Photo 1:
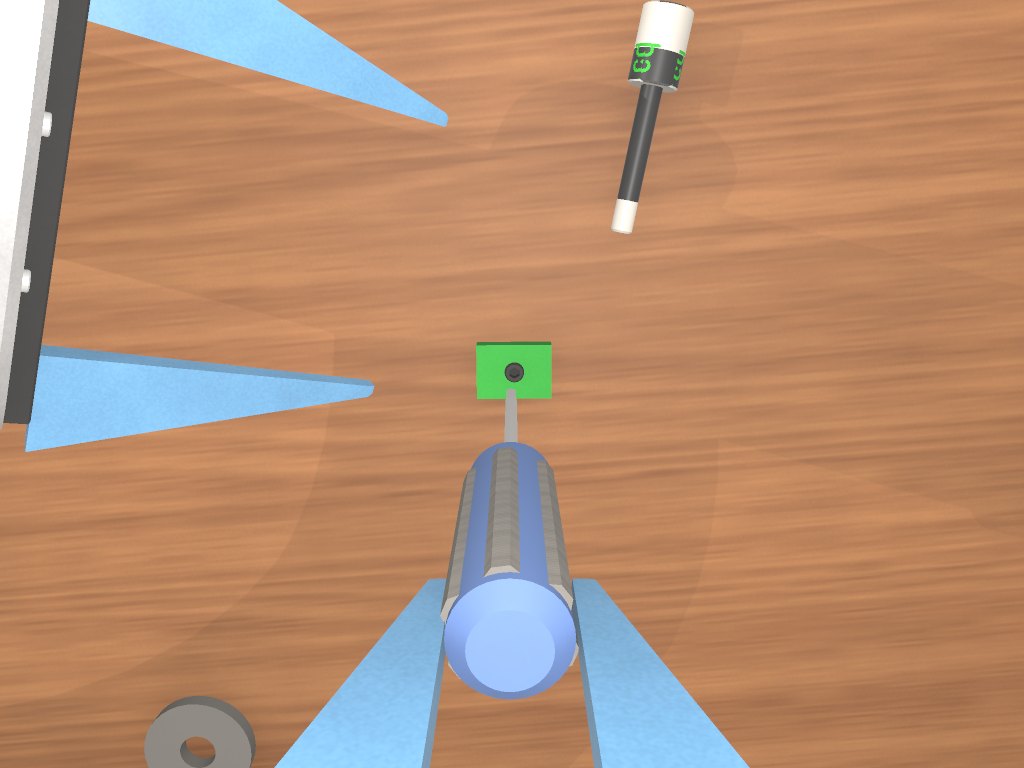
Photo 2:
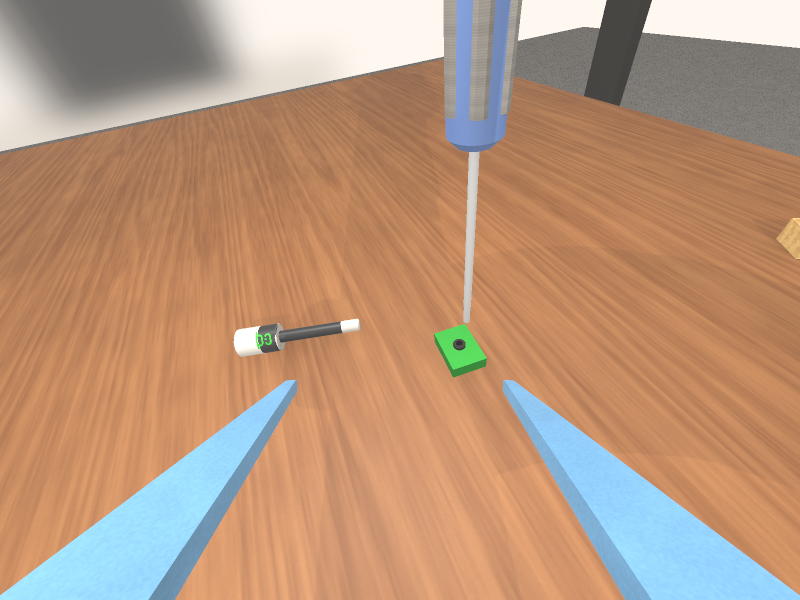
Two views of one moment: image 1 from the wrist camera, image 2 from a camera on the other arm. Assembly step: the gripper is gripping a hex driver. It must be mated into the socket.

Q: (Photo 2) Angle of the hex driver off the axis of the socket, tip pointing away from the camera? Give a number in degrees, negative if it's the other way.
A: 0
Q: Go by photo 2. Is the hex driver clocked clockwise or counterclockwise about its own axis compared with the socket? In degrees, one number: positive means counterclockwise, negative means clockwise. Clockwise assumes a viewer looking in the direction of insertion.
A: 0
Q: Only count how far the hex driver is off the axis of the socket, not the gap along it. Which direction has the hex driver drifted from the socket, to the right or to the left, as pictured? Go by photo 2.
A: It has drifted to the right.
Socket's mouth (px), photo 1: (514, 373)
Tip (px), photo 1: (511, 393)
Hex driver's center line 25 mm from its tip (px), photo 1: (511, 412)
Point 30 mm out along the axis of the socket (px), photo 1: (514, 393)
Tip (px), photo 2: (466, 321)
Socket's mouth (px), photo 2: (459, 343)
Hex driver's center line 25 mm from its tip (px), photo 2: (468, 281)
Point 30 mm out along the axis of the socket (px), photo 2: (460, 301)
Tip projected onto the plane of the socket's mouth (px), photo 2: (465, 342)
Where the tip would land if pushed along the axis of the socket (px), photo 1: (511, 381)
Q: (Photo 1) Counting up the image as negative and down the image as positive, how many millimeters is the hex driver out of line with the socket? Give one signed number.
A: +2.9 mm
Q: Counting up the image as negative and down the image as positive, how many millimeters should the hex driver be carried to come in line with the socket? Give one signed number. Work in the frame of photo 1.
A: -2.9 mm
